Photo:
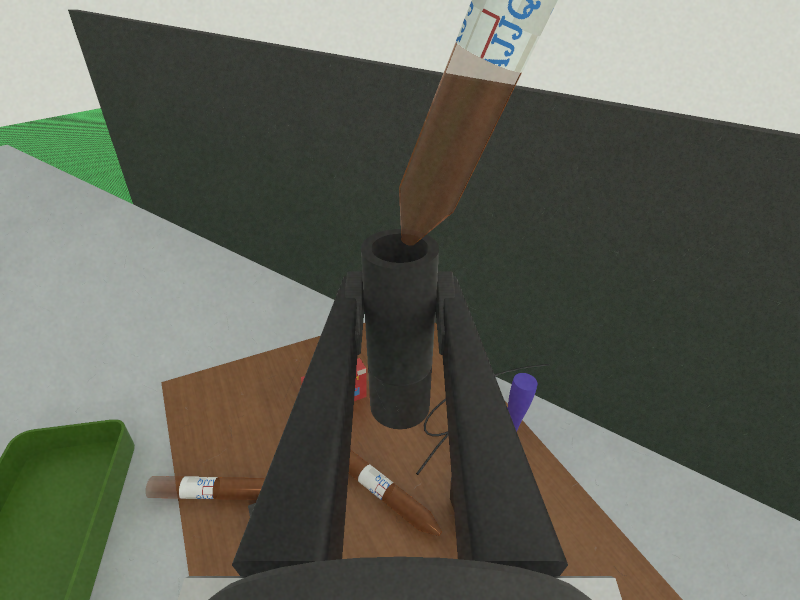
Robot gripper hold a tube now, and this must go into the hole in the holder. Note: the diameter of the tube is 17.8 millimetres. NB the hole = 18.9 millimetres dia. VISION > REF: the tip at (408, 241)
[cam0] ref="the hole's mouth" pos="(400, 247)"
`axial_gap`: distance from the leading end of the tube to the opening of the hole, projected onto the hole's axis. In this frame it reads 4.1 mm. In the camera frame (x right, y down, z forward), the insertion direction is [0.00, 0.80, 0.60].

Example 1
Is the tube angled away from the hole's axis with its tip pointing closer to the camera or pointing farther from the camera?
Farther
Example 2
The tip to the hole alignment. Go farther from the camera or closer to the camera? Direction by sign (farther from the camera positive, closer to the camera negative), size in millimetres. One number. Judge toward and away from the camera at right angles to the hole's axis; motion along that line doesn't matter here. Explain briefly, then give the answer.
Tip at (408, 241), hole at (400, 247)
Gap along the axis ≈ 4.1 mm
Pushed straight in, it lands at (407, 252)
Its miss has a component of 5.0 px closer to the camera
Scale that way ≈ 1.57 px/mm
Offset = 5.0 / 1.57 = 3.2 mm
=> +3.2
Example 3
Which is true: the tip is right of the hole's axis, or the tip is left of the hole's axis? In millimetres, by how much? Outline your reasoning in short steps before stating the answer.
Tip at (408, 241), hole at (400, 247)
Gap along the axis ≈ 4.1 mm
Pushed straight in, it lands at (407, 252)
Its miss has a component of 7.9 px right
Scale that way ≈ 3.07 px/mm
Offset = 7.9 / 3.07 = 2.6 mm
=> Right, 2.6 mm
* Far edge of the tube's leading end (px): (408, 237)
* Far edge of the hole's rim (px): (400, 233)
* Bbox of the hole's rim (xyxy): [371, 233, 428, 262]
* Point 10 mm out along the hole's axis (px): (400, 220)
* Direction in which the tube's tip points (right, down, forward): [-0.34, 0.72, 0.60]
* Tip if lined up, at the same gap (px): (400, 236)
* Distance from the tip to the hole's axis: 4.1 mm
